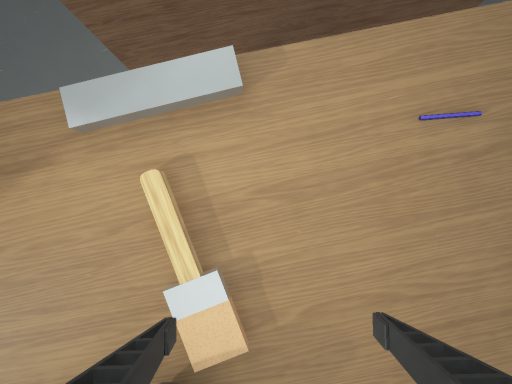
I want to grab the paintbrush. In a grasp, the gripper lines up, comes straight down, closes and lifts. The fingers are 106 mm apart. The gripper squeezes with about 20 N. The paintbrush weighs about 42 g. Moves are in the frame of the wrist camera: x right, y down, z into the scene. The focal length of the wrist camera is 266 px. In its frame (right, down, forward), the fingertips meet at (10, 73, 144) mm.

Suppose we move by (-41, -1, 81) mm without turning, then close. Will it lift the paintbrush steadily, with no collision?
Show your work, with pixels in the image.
Open fingertips: (157, 278) and (282, 275)
Their height above the table: 5 mm
Way in: clear.
The fingers overlap it by 8 mm from their tips.
Width at the pads: 37 mm
Once gripped, the pads press on it about 15° from head-on.
Weight: about 42 g
Center of mass: (193, 282), 5 mm horizontally from the middle of where it's gripped
The pads can hold that.
Answer: Yes.

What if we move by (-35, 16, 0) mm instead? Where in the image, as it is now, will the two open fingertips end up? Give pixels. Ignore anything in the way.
(112, 359) and (308, 354)

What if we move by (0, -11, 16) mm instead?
(184, 296) and (361, 292)

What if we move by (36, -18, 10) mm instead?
(243, 288) and (426, 284)

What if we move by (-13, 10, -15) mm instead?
(141, 364) and (359, 358)
